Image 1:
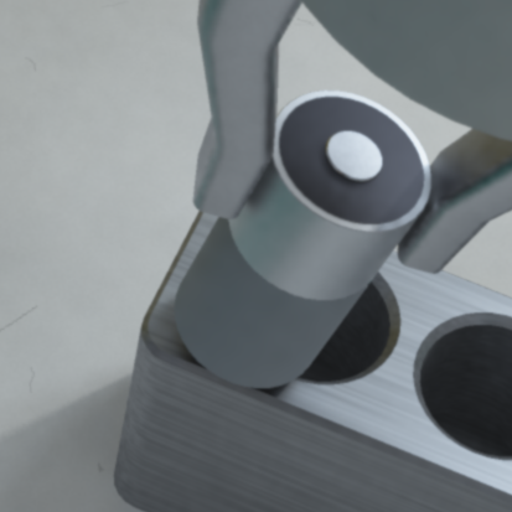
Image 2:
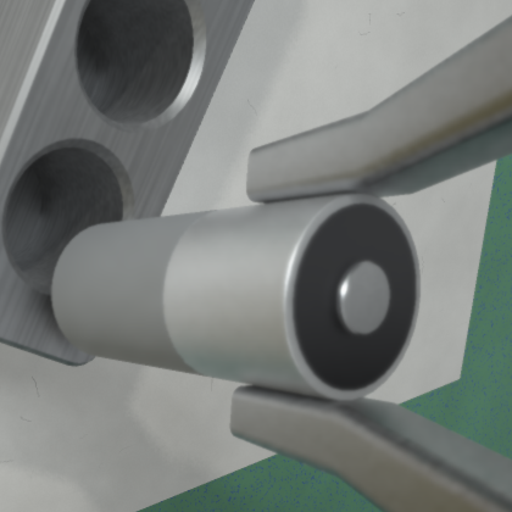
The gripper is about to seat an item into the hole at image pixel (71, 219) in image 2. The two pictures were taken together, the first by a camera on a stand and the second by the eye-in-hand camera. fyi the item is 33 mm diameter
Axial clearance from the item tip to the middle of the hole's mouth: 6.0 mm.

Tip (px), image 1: (246, 321)
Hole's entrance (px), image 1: (316, 311)
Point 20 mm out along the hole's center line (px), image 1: (333, 259)
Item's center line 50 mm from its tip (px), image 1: (331, 191)
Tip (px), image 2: (106, 290)
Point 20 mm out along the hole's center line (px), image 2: (124, 229)
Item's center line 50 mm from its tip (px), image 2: (294, 296)
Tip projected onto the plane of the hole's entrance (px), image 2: (92, 285)
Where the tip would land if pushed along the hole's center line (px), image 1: (242, 336)
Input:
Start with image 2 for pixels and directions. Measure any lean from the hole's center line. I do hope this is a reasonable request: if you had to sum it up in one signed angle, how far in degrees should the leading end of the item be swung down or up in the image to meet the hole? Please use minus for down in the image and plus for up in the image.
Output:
+11°
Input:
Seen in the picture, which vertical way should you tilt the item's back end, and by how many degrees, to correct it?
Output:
Down, 11°
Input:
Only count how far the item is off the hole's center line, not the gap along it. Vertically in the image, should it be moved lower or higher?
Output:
Higher
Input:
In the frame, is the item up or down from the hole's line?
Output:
It's down from the line in the frame.
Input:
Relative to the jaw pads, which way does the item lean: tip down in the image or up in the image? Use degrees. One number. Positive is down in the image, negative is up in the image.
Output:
0
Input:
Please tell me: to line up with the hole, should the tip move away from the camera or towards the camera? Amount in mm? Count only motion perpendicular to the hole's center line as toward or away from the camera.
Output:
Towards, 12.0 mm
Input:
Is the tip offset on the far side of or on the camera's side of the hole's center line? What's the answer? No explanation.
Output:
Far side
